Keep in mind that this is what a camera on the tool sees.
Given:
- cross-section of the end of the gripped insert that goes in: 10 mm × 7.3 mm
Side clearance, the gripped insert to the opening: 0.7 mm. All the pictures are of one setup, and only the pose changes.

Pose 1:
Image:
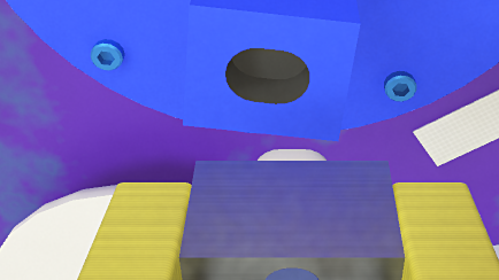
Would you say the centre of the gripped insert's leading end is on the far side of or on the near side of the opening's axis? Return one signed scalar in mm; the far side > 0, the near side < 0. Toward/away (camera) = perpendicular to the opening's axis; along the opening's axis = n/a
4.5
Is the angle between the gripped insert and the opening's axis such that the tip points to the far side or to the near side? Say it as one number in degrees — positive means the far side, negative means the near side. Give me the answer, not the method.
-6
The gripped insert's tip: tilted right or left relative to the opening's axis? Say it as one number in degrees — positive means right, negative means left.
-1
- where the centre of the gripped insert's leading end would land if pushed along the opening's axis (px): x=293, y=105
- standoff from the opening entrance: 11.7 mm

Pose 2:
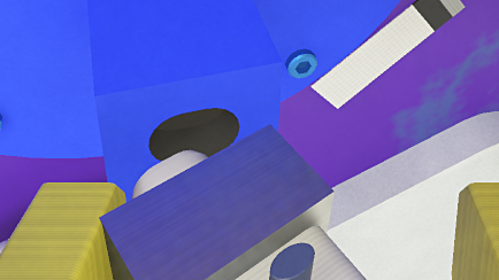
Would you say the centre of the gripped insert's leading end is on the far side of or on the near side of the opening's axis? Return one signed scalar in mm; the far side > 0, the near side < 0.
-0.3
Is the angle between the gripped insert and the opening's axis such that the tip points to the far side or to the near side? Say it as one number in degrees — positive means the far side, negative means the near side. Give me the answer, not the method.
-4
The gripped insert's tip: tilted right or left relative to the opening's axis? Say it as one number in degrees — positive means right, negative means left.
-20
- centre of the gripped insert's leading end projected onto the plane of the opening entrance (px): x=161, y=144
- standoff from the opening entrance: 5.0 mm

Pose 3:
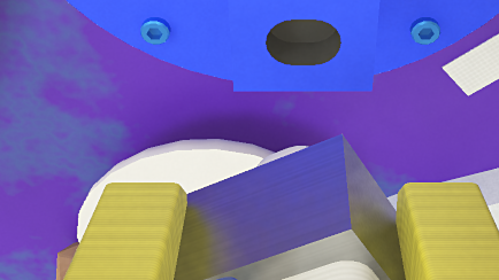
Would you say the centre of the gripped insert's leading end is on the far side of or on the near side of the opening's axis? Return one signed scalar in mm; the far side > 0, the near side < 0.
1.1
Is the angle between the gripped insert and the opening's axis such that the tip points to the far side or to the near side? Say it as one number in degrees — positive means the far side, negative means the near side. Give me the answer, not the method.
0
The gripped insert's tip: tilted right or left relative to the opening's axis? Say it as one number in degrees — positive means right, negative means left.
0
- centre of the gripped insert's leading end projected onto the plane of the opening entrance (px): x=292, y=48
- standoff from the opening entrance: 22.4 mm

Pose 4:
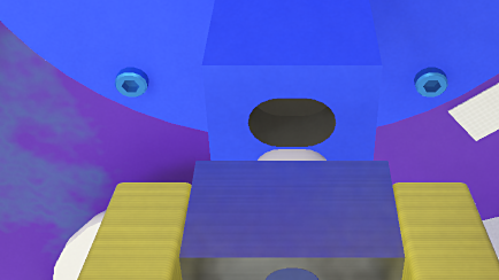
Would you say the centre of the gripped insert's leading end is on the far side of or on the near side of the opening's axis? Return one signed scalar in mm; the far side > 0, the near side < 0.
0.0
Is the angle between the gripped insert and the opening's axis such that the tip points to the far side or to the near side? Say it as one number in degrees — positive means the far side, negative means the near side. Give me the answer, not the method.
0
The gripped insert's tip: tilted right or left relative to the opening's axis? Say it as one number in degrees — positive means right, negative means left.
0
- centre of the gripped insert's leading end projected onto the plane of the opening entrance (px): x=292, y=123
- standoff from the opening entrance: 7.2 mm
